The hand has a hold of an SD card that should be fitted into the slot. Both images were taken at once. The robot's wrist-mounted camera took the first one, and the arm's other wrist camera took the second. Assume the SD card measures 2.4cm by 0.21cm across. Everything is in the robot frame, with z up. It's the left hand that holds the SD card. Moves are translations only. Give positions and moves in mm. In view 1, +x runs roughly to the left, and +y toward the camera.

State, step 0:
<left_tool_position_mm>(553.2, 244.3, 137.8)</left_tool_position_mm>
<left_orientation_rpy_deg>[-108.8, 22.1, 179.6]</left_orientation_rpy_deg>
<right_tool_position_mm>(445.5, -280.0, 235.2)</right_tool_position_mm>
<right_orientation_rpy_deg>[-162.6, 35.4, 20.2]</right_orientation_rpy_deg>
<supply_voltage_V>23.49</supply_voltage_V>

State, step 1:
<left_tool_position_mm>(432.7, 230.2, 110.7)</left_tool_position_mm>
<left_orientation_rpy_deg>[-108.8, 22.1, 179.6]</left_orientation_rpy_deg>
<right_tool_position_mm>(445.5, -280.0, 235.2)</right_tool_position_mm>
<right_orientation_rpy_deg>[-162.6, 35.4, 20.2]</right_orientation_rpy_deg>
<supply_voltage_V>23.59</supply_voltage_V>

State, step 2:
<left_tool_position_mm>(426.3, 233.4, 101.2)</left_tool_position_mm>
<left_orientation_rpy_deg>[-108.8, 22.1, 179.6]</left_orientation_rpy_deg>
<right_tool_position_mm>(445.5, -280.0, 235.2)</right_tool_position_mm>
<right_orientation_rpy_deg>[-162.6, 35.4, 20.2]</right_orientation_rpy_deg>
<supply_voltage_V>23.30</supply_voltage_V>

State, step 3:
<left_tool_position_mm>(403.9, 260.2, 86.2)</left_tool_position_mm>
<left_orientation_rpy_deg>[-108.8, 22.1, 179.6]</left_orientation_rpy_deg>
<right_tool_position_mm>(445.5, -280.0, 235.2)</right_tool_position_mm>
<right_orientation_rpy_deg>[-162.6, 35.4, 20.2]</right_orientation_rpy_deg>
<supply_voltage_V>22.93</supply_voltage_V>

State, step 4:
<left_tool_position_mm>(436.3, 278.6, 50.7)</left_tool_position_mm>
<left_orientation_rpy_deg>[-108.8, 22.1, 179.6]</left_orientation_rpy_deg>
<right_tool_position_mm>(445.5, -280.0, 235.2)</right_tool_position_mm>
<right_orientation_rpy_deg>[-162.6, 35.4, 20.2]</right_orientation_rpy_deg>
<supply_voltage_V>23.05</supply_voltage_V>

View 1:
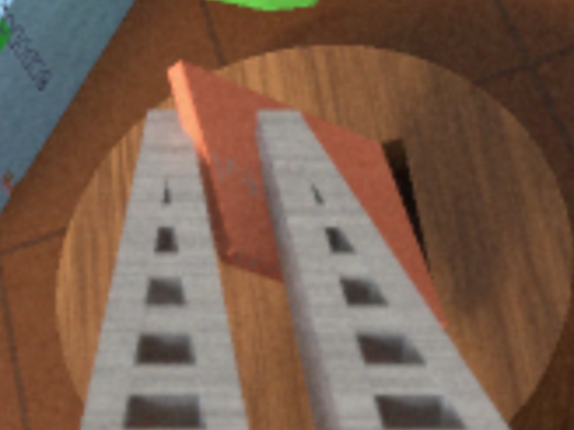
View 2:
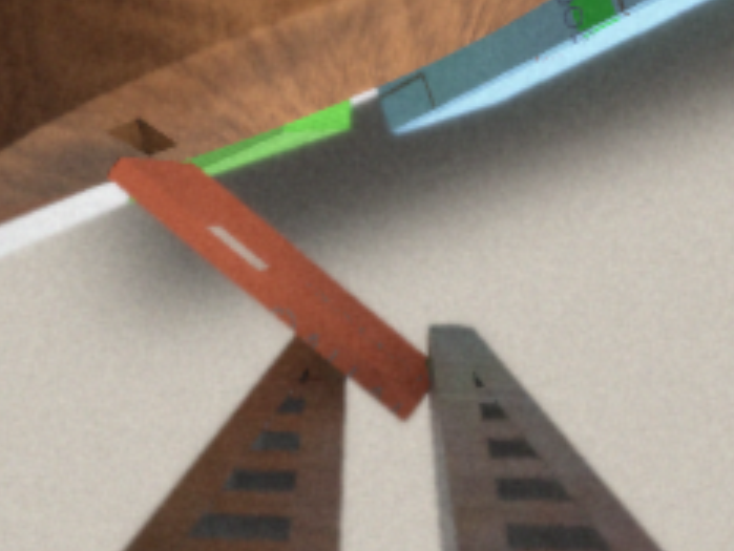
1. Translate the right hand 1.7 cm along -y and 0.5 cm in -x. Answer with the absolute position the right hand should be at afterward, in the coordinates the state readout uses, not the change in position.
(440.5, -297.0, 235.2)
